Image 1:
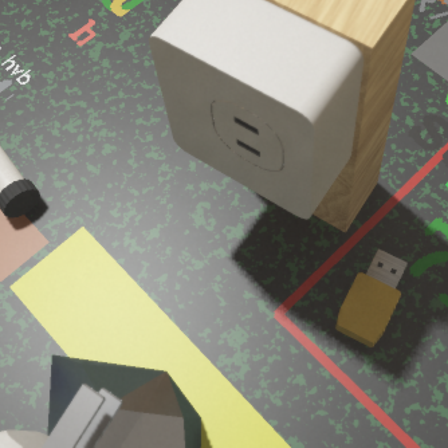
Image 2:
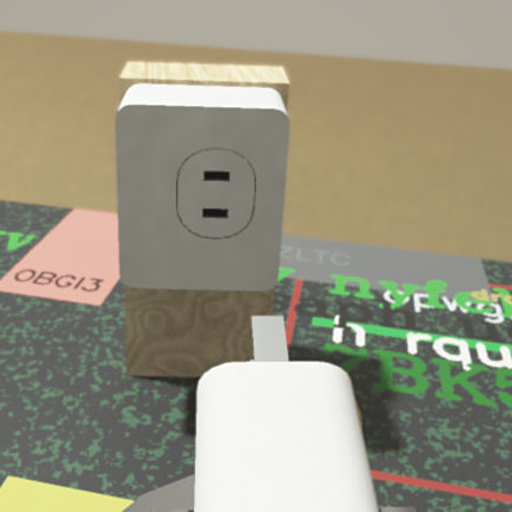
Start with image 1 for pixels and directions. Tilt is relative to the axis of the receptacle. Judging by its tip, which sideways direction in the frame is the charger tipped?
Left
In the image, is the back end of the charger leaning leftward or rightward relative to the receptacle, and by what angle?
Rightward, 3.8°
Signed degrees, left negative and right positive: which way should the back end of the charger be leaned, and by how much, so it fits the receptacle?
-3.8°
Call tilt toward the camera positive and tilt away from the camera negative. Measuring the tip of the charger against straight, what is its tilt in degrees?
+10.4°
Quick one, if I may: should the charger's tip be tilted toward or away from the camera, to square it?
Away
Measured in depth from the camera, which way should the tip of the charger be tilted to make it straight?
Away from the camera
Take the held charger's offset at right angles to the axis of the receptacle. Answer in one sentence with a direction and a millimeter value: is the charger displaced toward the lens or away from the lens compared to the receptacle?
It is displaced 3 mm toward the lens.
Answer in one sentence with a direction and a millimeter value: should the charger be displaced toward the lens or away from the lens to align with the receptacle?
It should be displaced 3 mm away from the lens.
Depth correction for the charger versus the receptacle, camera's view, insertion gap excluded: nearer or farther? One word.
farther
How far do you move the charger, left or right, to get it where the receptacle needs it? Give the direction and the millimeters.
10 mm left
